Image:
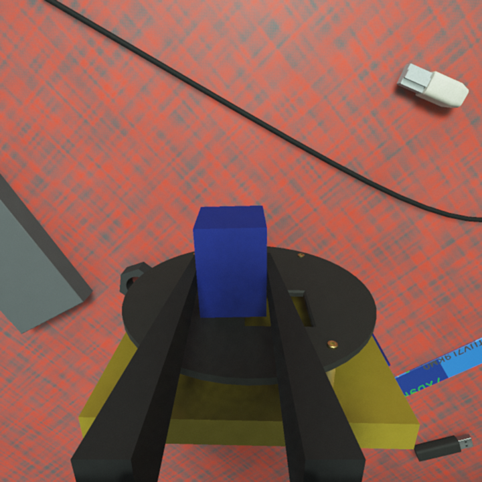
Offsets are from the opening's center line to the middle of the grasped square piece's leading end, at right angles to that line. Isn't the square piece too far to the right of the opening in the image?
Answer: No
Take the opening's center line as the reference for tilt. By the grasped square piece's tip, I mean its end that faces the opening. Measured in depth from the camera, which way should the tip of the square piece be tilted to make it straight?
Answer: Toward the camera
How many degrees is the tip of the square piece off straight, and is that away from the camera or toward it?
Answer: 2.2°, away from the camera
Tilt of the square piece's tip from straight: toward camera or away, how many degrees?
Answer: Away, 2.2°
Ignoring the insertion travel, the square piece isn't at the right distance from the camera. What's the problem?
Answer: It's too far from the camera.
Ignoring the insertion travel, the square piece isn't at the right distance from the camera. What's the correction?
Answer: Bring it closer to the camera.
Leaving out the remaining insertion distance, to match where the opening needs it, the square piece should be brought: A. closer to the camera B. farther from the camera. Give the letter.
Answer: A
